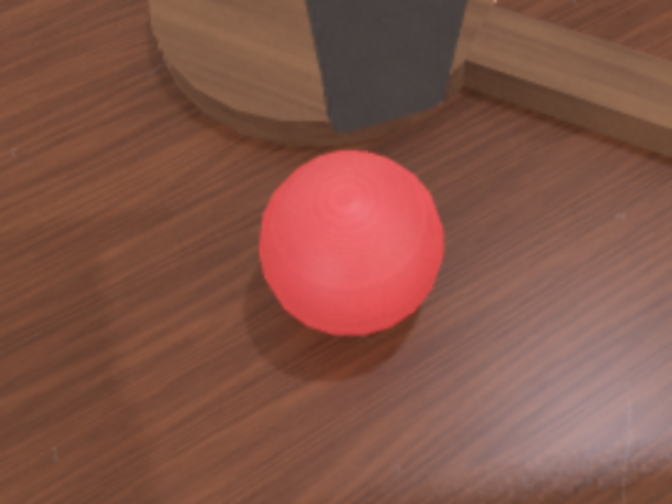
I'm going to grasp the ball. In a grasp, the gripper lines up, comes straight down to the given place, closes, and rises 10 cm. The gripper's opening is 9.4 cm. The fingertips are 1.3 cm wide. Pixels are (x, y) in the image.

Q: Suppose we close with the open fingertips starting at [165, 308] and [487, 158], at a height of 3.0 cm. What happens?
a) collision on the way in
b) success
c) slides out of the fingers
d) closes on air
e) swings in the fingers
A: b
